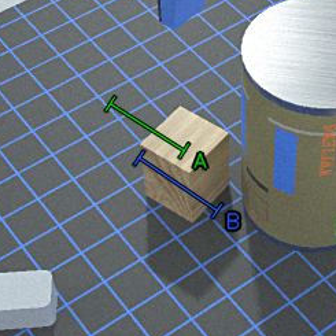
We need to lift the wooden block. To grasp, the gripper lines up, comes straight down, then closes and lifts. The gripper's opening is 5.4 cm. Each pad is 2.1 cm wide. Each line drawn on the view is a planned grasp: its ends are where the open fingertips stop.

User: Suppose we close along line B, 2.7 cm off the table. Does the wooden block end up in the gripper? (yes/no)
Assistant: yes
